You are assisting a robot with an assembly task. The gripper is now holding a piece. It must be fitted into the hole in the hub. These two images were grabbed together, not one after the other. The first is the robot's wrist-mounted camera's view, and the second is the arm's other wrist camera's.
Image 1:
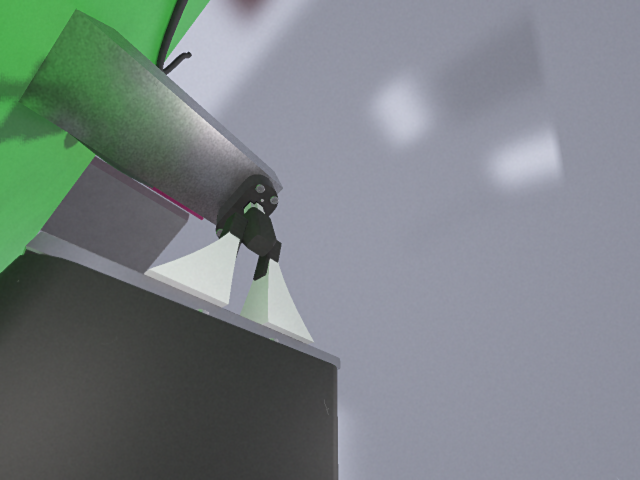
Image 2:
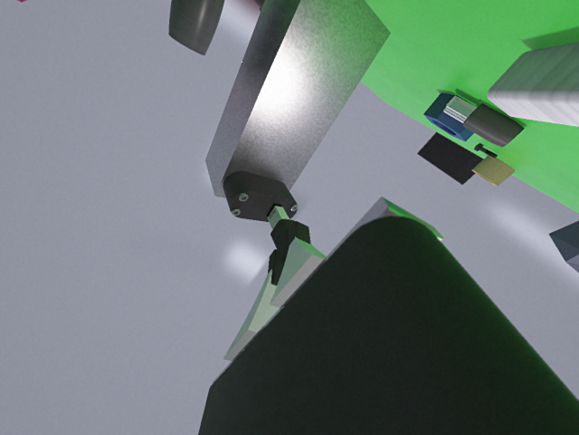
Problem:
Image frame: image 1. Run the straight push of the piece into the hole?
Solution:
Yes. It's lined up and straight, so slide it straight in.
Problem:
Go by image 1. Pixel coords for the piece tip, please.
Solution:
(254, 210)
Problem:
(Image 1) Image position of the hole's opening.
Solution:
(253, 209)
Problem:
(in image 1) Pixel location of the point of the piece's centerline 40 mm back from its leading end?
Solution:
(259, 240)
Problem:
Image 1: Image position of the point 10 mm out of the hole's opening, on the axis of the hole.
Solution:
(255, 215)
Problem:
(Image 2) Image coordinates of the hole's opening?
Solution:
(274, 210)
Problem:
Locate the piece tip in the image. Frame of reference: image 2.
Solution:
(275, 212)
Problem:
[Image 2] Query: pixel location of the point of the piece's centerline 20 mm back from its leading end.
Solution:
(285, 233)
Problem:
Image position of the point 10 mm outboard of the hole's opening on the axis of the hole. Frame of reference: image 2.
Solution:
(278, 220)
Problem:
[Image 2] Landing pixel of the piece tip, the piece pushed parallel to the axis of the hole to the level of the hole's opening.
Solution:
(274, 210)
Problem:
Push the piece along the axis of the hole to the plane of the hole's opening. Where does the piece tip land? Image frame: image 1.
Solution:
(254, 209)
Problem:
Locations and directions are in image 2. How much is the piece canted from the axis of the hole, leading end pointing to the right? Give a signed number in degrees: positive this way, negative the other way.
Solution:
0
